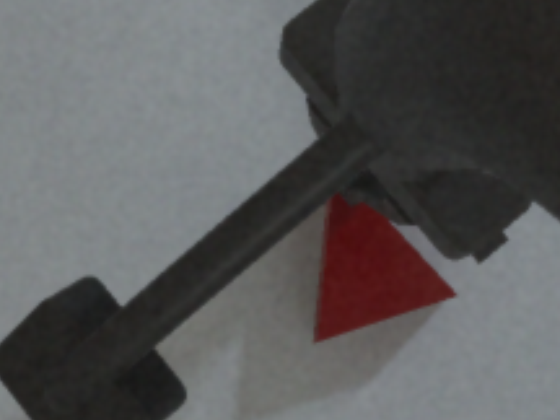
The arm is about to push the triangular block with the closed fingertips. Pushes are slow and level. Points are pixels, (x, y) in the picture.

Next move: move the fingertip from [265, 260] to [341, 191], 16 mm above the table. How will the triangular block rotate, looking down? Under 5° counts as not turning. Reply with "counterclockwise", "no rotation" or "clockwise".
clockwise
